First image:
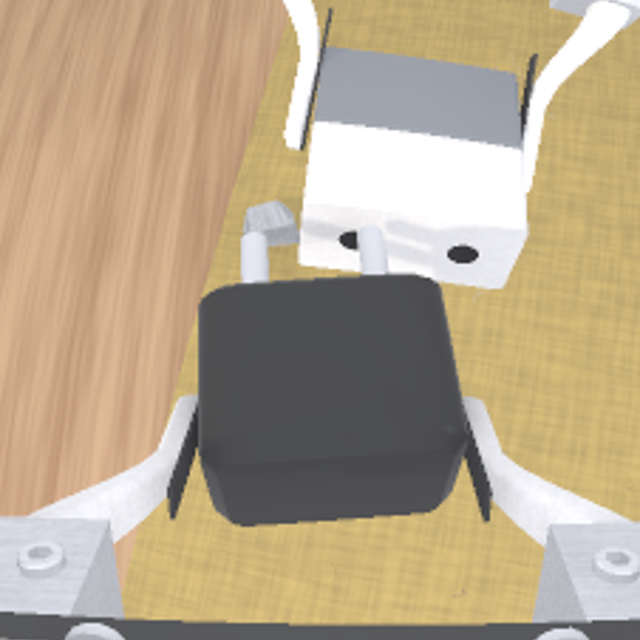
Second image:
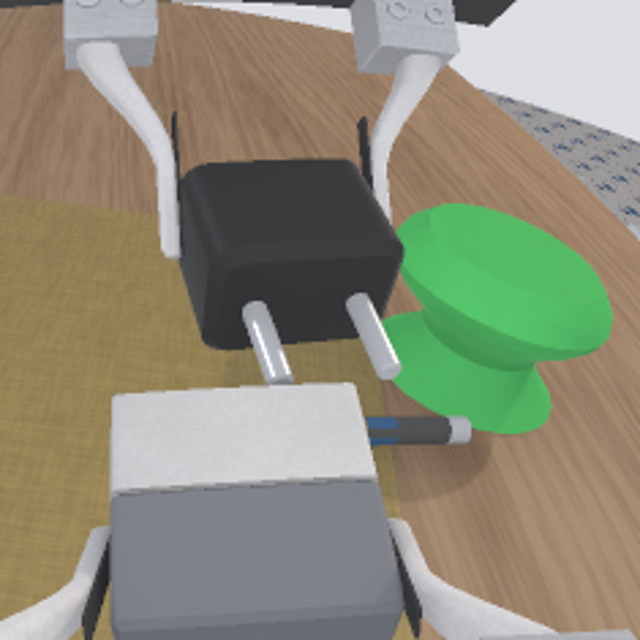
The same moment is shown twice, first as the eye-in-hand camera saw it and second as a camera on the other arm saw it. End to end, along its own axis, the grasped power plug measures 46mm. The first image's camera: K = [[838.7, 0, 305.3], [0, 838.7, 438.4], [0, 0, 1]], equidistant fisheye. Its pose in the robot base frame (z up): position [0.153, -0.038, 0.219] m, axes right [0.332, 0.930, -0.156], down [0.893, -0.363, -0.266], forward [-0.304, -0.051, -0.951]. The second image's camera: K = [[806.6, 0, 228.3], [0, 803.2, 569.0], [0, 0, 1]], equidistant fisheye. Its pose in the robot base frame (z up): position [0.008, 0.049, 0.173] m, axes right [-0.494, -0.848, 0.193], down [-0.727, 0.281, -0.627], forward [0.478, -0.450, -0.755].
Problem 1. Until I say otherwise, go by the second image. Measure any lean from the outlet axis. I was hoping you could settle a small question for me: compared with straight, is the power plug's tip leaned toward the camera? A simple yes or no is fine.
No
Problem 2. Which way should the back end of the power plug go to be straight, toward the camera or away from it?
Away from the camera, by 7°.
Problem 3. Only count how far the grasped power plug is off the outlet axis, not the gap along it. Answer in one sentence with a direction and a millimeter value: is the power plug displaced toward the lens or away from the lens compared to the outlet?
It is displaced 3 mm toward the lens.
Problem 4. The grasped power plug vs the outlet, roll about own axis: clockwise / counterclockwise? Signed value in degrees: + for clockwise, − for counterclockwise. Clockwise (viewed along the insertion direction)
-4
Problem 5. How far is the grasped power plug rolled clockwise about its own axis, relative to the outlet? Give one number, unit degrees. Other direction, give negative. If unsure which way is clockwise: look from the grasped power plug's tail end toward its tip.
-4
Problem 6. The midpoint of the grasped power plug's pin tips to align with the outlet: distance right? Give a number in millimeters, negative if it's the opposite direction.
-18
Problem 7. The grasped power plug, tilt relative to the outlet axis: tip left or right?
right
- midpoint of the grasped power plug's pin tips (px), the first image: (311,235)
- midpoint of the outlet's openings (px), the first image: (409,247)
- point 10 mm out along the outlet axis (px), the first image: (407,295)
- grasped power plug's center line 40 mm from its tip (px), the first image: (332,453)
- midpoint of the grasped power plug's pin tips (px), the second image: (337,378)
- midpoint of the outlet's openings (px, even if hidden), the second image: (234,428)
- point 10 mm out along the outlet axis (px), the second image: (229,384)
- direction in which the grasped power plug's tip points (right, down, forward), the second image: [0.23, 0.88, -0.42]
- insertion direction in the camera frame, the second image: [0.08, 0.85, -0.52]
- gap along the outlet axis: 4 mm
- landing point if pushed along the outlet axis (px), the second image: (341,397)
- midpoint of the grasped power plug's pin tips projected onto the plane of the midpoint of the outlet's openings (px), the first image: (314,214)
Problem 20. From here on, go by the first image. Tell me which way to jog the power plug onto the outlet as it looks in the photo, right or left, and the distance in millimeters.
Right, 17 millimeters
